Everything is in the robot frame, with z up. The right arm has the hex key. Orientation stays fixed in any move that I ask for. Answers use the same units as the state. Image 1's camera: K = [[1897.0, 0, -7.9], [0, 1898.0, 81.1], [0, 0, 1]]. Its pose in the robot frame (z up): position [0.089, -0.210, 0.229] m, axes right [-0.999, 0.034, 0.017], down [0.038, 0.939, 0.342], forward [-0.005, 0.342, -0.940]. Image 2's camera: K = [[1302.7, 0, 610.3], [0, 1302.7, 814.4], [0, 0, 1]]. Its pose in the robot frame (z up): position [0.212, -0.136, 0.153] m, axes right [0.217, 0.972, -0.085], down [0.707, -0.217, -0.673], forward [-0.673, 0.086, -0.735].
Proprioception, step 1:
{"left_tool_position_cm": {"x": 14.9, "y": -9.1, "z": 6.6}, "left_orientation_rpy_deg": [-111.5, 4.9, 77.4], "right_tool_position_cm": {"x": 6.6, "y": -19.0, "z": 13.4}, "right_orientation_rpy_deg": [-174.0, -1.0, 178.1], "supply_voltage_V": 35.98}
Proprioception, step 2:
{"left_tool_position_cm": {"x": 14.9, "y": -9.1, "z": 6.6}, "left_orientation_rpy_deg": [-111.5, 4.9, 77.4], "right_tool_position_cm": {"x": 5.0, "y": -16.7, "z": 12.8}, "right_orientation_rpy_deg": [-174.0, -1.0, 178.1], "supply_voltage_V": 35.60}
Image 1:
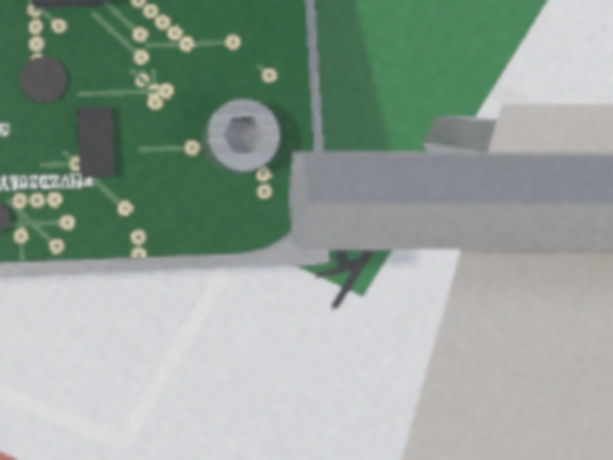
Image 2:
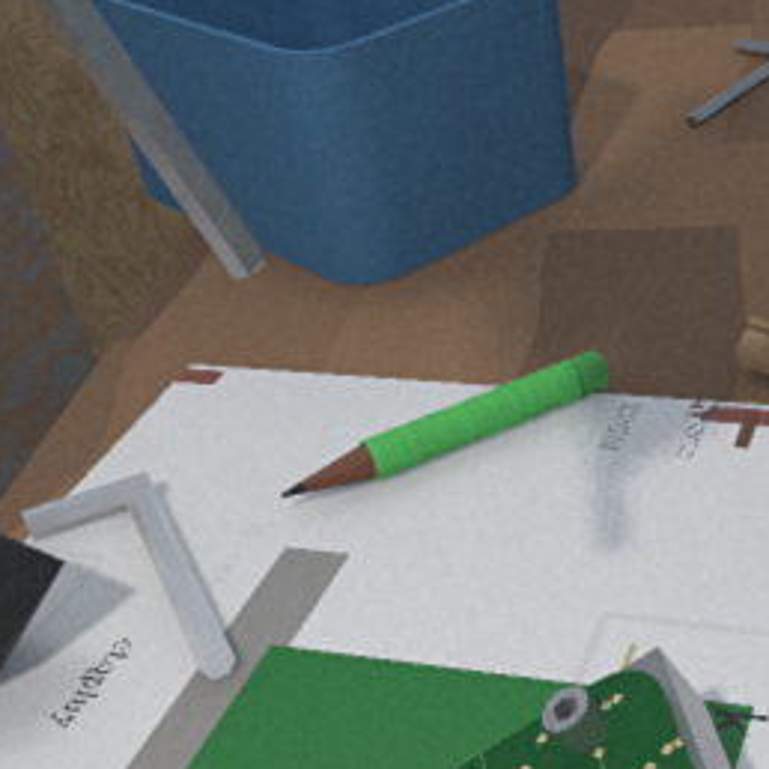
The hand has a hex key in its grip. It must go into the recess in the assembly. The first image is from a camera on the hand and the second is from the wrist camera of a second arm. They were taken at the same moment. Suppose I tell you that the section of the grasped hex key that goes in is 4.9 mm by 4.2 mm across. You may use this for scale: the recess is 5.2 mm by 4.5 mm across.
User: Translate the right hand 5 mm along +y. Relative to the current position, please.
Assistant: {"x": 0.0, "y": 0.5, "z": 0.0}
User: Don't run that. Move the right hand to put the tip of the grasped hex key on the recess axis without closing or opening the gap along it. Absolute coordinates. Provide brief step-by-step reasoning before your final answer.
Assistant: Now at {"x": 5.0, "y": -16.7, "z": 12.8}
Move by {"x": 0.6, "y": -0.7, "z": -0.4}
x: 5.0 + 0.6 = 5.6
y: -16.7 - 0.7 = -17.4
z: 12.8 - 0.4 = 12.4
=> {"x": 5.6, "y": -17.4, "z": 12.4}
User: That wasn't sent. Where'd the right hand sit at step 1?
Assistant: {"x": 6.6, "y": -19.0, "z": 13.4}
